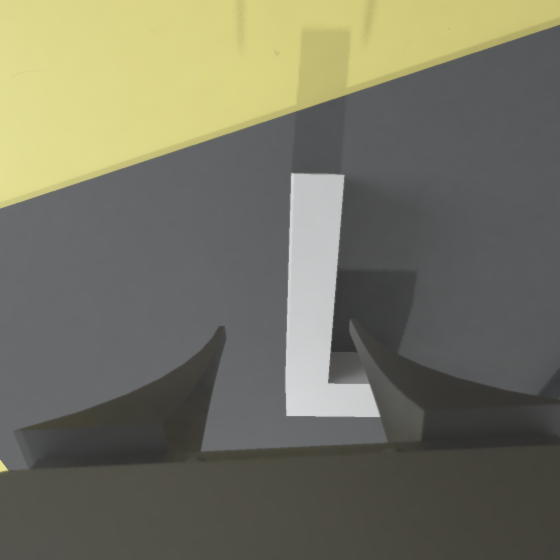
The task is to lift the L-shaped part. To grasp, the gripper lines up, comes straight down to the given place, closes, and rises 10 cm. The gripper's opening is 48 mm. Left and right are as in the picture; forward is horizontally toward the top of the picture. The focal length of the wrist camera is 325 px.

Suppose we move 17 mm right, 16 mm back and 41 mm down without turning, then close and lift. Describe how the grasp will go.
It's held firmly, and lifts cleanly.

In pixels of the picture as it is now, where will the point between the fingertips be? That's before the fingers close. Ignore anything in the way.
(317, 319)

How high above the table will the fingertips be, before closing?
18 mm

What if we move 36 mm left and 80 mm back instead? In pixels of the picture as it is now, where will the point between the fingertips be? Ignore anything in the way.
(208, 483)

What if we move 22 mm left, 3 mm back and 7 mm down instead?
(234, 328)

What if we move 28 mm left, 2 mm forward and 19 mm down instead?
(223, 303)

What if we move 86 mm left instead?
(63, 329)

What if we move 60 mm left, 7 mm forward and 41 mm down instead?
(164, 277)
